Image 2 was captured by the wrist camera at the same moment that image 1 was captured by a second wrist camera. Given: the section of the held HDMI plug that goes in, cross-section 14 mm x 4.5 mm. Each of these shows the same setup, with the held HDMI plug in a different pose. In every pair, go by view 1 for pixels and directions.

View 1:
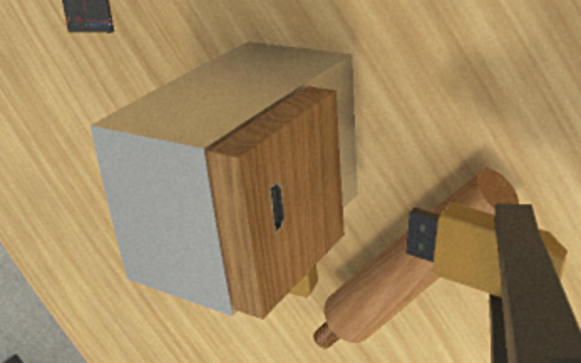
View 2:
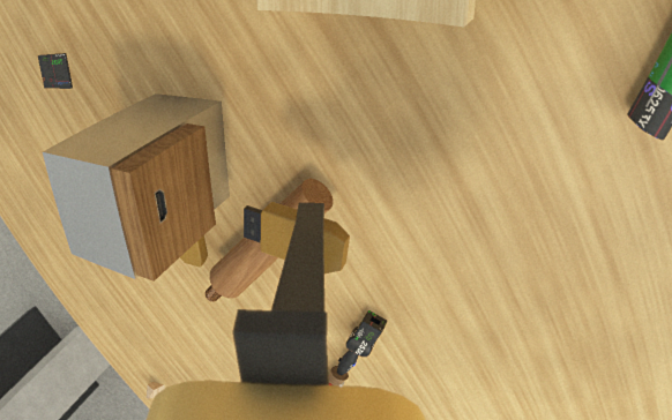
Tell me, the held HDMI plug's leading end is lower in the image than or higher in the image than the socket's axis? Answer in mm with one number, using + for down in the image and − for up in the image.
-2.7
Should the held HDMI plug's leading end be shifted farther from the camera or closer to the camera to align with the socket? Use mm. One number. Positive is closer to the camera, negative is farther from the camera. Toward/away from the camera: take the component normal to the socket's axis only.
3.9
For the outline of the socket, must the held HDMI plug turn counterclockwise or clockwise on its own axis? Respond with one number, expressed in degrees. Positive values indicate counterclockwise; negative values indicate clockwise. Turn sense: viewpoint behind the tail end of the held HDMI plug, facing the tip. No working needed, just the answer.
0
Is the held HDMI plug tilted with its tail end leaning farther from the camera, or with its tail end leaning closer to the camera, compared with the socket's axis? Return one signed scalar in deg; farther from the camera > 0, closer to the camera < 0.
3
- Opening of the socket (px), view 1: [277, 206]

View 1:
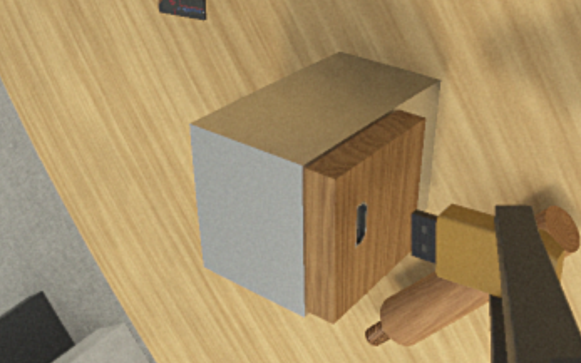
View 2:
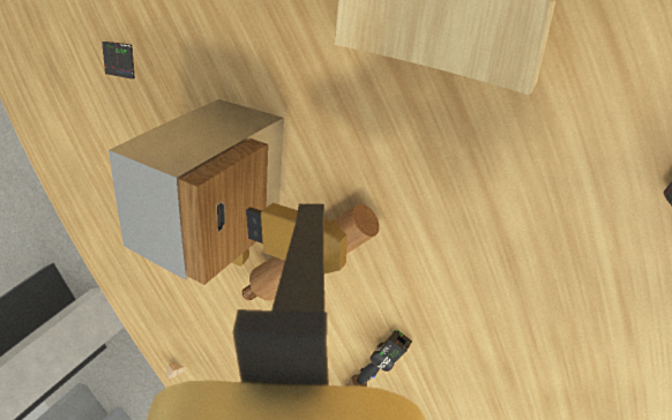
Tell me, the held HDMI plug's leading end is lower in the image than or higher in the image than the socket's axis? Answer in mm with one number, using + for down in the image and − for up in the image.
-3.7
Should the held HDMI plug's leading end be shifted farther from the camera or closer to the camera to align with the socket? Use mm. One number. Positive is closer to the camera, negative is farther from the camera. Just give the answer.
-15.6
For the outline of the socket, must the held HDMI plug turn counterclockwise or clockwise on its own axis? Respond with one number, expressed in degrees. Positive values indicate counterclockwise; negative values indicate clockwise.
-1
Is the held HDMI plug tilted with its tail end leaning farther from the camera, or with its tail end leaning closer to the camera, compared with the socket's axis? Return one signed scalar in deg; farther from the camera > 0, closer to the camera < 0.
-3
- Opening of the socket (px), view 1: [361, 223]

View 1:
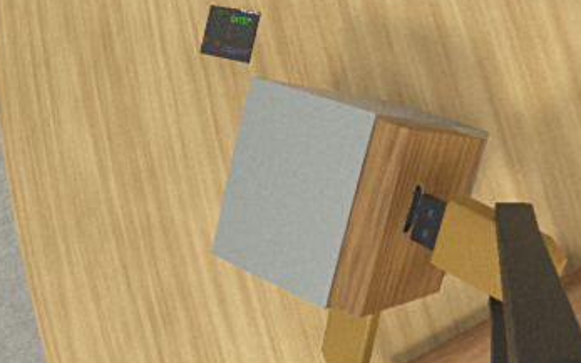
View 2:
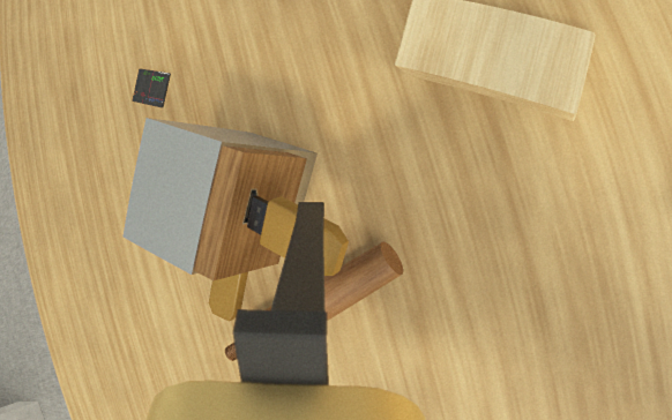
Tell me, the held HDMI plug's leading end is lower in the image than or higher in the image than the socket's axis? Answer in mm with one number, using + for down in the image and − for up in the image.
1.1
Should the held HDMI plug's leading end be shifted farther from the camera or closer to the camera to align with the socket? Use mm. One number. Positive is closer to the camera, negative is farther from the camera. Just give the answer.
-5.1
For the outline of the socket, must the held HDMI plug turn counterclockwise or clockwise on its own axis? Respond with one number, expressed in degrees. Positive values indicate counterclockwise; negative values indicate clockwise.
-13
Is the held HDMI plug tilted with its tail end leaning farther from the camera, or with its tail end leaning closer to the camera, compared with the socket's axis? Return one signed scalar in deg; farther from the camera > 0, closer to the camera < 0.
1
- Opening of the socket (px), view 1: [413, 208]

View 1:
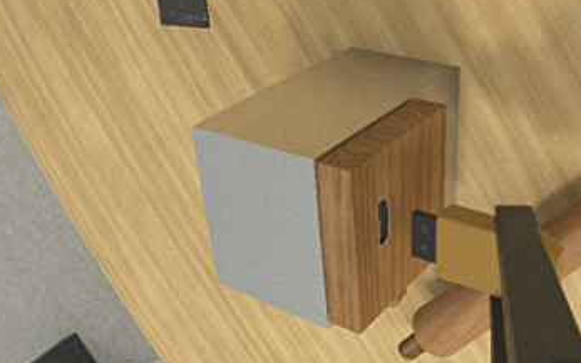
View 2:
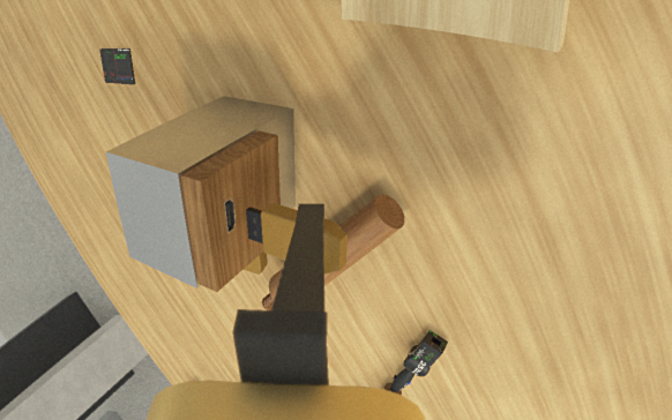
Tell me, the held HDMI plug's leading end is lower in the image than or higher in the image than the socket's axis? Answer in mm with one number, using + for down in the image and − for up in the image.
0.0
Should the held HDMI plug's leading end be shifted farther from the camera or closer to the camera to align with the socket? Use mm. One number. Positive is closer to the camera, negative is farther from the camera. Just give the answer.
0.0
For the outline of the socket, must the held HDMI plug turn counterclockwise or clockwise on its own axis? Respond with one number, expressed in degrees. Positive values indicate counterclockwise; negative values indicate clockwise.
0
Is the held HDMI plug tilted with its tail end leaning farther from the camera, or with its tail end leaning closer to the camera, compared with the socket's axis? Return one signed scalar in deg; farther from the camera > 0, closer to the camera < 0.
0
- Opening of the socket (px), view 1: [383, 221]

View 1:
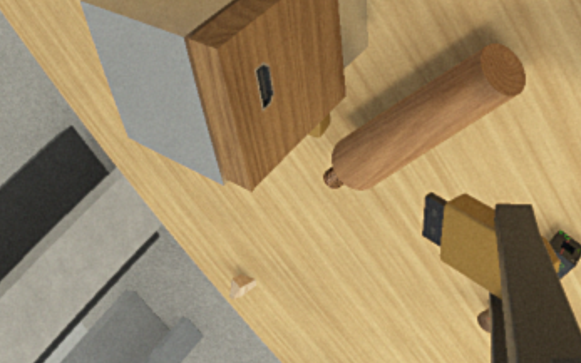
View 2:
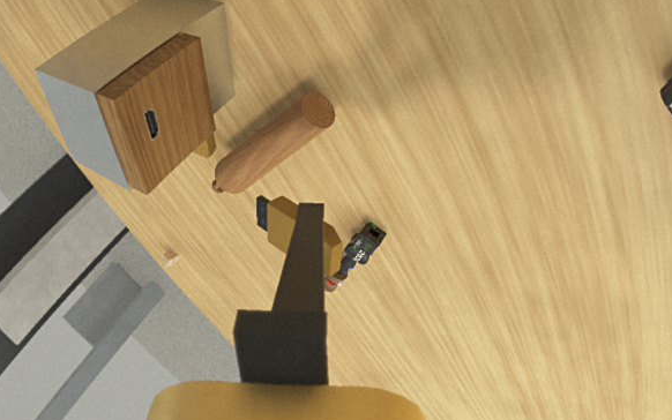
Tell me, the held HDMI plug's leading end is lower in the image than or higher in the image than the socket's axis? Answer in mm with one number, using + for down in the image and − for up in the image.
15.2
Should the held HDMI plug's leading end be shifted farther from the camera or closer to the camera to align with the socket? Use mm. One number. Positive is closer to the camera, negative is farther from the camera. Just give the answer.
21.4
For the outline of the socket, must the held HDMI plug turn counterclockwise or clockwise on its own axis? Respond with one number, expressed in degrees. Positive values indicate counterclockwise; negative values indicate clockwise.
14
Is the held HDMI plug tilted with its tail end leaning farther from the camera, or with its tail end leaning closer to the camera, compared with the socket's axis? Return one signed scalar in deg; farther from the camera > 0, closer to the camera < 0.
-15
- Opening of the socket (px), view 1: [265, 85]
